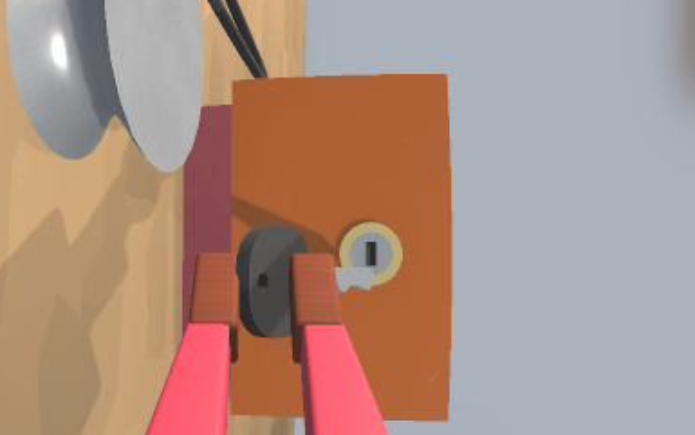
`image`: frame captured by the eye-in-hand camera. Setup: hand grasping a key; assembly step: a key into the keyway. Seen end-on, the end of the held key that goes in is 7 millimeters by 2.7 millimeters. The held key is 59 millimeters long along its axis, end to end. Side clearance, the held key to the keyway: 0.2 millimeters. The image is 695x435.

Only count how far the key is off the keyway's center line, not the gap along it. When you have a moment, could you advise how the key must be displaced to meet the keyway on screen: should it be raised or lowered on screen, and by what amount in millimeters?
Raised, 7.7 mm
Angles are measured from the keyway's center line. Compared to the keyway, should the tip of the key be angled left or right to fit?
Left.
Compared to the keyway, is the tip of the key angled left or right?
Right.
